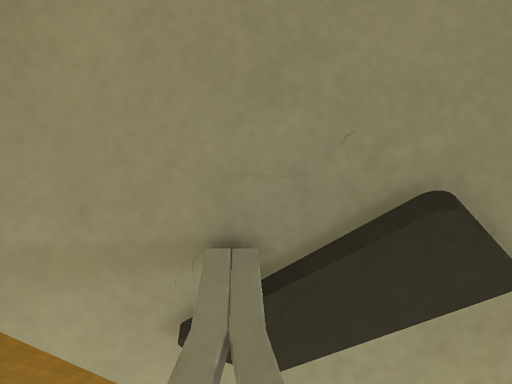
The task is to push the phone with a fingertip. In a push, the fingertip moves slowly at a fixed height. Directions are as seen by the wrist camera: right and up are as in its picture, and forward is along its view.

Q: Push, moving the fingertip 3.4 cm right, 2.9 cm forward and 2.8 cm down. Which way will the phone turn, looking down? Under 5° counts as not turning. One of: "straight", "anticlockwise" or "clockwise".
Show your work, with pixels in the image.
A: The push goes from (232, 261) to (310, 311).
In the image, it goes mostly right.
The center of mass is at (328, 309).
The push's line passes below the center of mass.
Pushing right, below the center of mass, turns it counterclockwise.
Answer: anticlockwise
